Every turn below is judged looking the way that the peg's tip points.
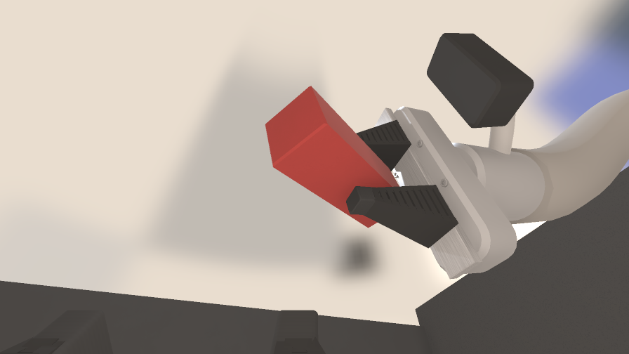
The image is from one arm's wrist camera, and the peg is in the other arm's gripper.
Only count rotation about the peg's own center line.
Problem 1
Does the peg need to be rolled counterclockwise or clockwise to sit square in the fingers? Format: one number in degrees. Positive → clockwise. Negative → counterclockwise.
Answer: -3.5
